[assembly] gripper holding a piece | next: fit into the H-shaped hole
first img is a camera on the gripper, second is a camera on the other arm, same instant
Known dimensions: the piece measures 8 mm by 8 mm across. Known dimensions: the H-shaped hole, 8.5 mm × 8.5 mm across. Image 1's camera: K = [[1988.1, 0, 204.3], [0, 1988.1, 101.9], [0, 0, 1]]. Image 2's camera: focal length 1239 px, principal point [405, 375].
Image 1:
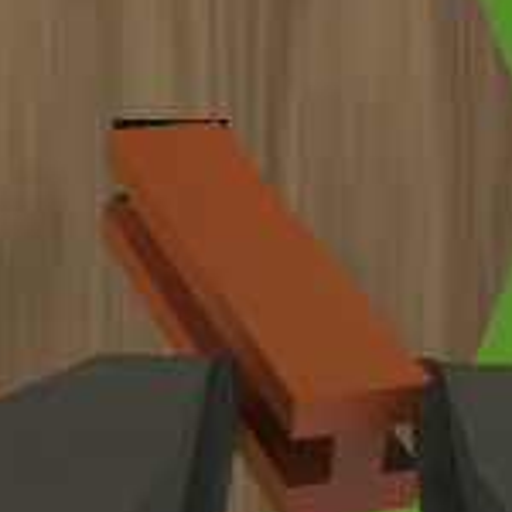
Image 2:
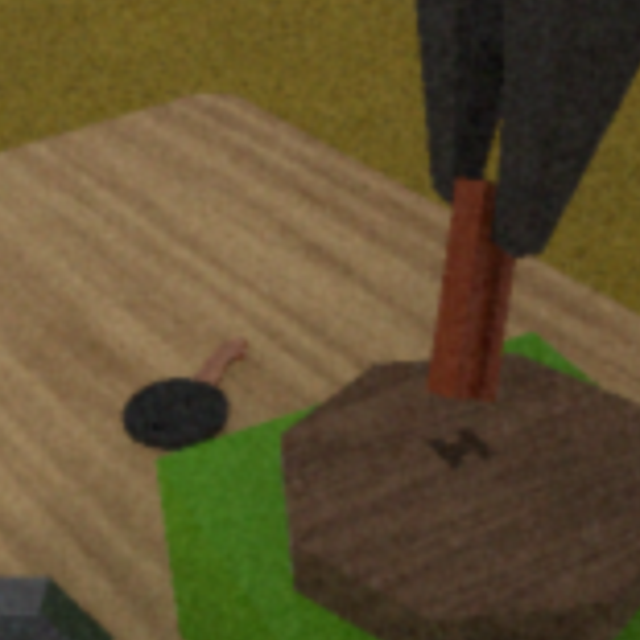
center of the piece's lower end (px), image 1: [159, 178]
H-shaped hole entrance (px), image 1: [169, 176]
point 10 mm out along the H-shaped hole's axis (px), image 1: [160, 187]
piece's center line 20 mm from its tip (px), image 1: [264, 323]
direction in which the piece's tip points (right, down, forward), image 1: [-0.33, -0.40, 0.85]
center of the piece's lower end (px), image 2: [460, 396]
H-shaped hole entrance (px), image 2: [461, 448]
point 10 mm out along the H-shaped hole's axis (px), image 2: [463, 400]
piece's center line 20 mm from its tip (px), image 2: [478, 272]
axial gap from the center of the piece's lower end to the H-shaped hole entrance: 11.0 mm
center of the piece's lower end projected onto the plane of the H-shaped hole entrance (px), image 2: [457, 449]
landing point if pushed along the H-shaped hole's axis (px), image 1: [169, 167]
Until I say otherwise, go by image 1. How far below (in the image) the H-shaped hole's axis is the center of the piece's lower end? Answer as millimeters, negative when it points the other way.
-0.7
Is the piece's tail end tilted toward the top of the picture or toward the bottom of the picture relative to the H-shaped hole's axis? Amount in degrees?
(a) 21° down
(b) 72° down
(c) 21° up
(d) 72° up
a
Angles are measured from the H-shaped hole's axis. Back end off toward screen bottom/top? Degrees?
Toward screen bottom, 21°
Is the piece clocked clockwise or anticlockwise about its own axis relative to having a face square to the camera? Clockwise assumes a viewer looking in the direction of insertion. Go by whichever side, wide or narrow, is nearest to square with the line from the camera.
clockwise
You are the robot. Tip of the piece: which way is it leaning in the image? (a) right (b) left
b
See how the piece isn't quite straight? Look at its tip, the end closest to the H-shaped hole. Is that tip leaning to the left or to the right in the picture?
Left
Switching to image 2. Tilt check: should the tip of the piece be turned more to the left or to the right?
right
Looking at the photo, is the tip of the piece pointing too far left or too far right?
It's pointing too far left.
